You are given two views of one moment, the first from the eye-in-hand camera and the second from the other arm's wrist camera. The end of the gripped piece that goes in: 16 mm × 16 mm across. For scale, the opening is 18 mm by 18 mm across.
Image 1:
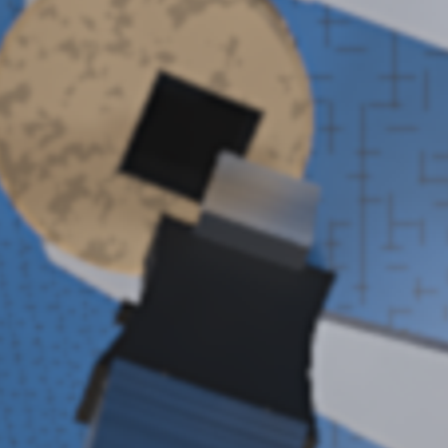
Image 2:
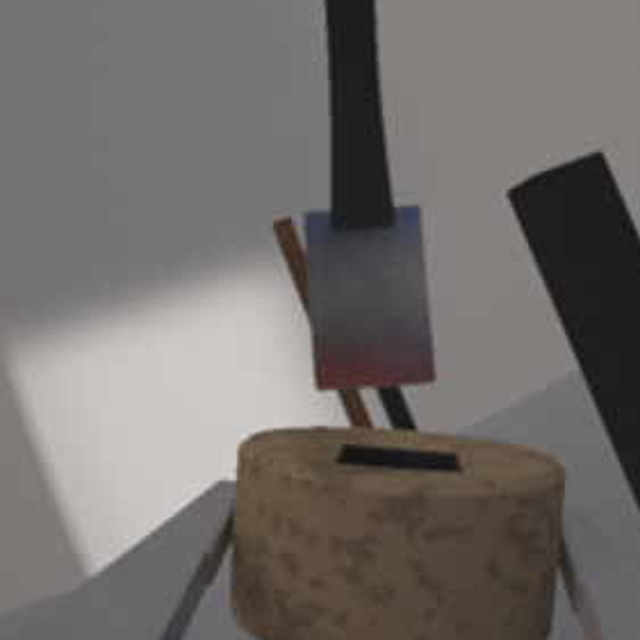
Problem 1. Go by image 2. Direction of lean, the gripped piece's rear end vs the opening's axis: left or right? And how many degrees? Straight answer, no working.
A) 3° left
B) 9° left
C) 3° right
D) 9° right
B

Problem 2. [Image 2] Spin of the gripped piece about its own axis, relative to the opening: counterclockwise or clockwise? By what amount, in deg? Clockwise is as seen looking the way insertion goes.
3° counterclockwise

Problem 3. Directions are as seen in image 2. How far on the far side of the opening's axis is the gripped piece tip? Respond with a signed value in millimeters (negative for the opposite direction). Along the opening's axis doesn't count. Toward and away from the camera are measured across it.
-12.5

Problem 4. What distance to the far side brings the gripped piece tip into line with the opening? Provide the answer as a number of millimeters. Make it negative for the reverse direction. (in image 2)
12.5

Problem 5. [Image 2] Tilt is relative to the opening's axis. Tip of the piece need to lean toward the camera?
No

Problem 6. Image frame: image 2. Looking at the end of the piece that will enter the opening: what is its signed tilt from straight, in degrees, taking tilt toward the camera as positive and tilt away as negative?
5°
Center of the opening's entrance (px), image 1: [190, 142]
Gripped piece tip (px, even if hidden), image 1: [254, 211]
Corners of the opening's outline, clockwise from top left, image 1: [159, 71], [262, 112], [220, 211], [118, 170]
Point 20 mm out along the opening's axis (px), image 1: [188, 170]
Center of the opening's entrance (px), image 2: [399, 458]
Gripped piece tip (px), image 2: [375, 387]
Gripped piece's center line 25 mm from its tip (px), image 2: [361, 216]
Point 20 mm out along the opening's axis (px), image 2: [408, 334]
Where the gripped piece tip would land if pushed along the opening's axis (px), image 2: [369, 470]
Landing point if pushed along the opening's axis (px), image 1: [252, 192]
